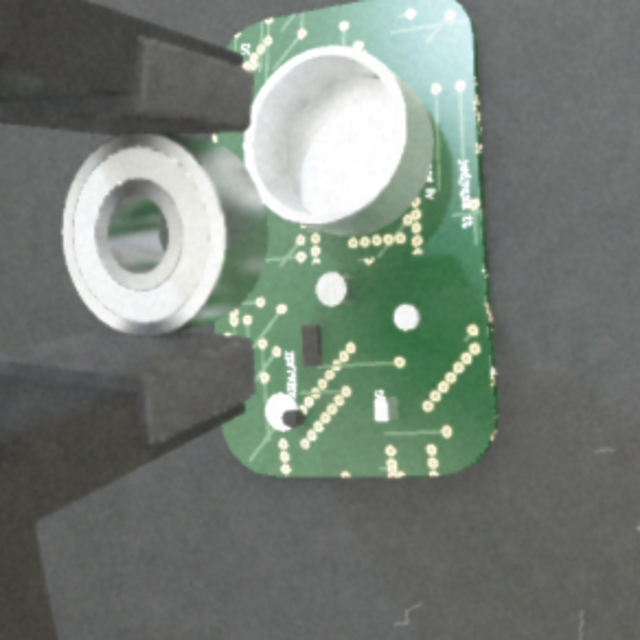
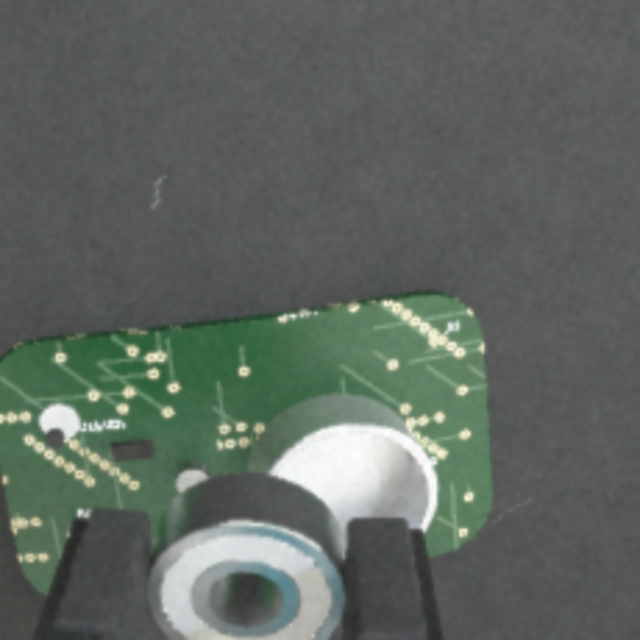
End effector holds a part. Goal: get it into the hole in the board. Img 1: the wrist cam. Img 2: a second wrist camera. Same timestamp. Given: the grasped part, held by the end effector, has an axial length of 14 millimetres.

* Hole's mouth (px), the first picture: x=320, y=133
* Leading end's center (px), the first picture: x=187, y=231
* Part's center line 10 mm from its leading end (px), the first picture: x=152, y=233
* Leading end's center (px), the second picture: x=249, y=546
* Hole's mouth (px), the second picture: x=348, y=504
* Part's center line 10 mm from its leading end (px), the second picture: x=246, y=583
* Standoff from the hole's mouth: 27 mm
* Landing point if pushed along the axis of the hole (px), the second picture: x=230, y=473
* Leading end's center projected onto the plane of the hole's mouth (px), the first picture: x=272, y=250
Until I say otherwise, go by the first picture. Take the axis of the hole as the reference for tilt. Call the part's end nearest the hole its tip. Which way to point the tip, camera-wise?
Toward the camera.
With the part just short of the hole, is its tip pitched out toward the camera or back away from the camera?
Back away from the camera
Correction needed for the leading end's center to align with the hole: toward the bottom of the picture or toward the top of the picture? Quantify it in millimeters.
Up, 23 mm
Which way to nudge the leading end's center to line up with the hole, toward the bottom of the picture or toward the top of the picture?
Up
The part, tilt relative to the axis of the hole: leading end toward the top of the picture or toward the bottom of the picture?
Up
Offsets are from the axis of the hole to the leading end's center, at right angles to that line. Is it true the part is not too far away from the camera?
No
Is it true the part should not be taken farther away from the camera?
Yes
